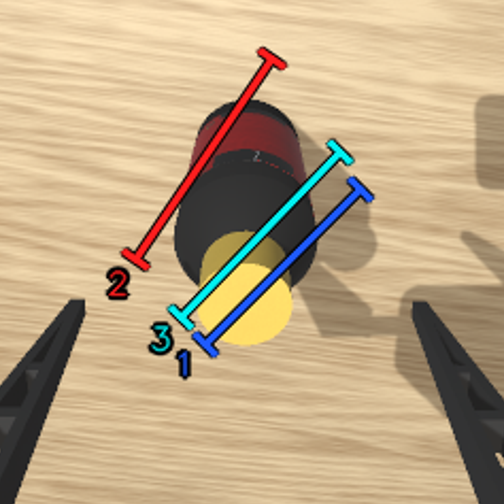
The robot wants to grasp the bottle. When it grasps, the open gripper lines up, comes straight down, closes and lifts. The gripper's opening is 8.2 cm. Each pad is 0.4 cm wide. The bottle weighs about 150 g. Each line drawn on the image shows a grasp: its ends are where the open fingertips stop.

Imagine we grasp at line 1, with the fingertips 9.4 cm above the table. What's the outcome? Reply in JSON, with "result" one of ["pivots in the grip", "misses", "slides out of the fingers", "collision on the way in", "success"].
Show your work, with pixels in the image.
Open fingertips: (205, 344) and (360, 189)
Way in: clear.
The fingers overlap it by 3.7 cm from their tips.
They meet a corner or a slope.
That's too steep for friction to hold.
Answer: {"result": "slides out of the fingers"}
